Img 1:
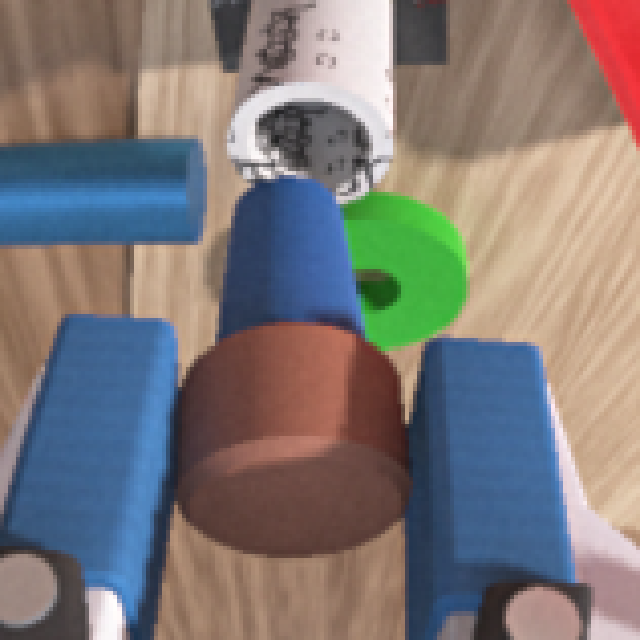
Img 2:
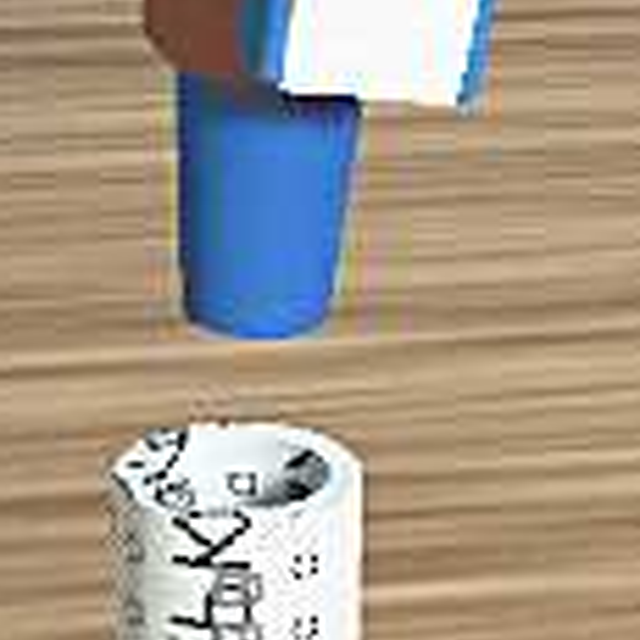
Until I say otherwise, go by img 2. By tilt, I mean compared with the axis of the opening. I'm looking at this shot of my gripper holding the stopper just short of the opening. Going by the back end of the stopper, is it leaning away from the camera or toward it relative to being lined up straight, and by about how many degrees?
Toward the camera, 4°
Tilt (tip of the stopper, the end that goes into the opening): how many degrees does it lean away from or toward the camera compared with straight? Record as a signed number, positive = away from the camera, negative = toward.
4°
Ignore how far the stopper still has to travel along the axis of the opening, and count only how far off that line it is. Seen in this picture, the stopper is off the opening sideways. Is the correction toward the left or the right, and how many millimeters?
Toward the left, 1.1 mm
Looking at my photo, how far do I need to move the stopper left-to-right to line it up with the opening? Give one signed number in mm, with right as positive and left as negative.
-1.1 mm
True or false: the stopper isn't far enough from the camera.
False
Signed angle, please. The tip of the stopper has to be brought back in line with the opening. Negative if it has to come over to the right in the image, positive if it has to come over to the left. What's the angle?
-3°
